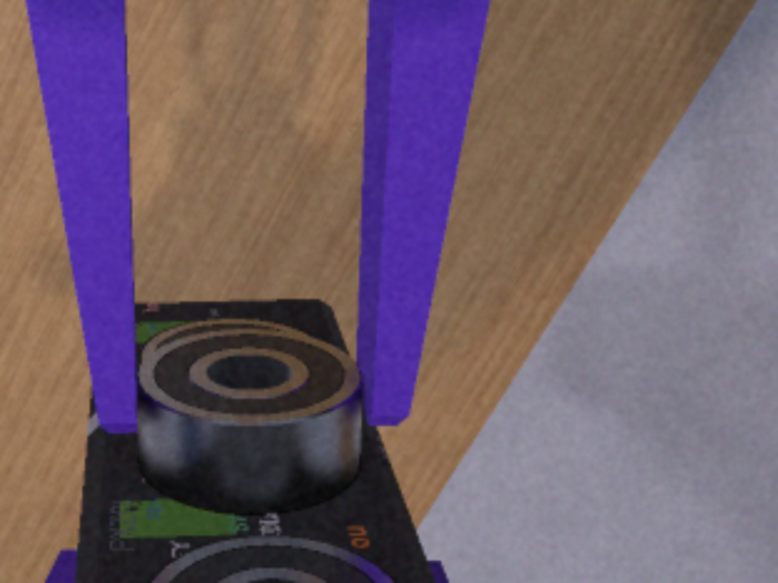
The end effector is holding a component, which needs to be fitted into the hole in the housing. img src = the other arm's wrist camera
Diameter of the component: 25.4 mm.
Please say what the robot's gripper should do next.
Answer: It's lined up and straight, so slide it straight in.
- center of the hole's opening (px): x=249, y=456
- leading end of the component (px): x=248, y=455
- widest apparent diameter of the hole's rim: 224 px
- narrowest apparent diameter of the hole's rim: 108 px
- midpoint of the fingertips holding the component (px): x=250, y=411
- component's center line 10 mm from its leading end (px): x=248, y=377
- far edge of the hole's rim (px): x=249, y=407
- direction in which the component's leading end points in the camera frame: [0.01, 0.93, 0.38]
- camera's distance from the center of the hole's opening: 14.6 cm
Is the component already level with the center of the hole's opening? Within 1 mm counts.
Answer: yes
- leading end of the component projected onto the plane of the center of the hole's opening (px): x=248, y=457
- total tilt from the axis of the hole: 0°
